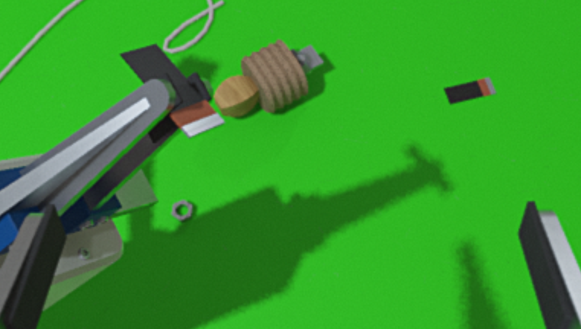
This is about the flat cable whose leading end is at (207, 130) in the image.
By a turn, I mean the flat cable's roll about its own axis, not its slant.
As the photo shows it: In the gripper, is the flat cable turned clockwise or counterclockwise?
counterclockwise
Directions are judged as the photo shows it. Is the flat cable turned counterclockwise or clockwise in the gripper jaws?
counterclockwise
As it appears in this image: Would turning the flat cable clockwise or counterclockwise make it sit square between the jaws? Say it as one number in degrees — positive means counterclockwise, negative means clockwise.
-20
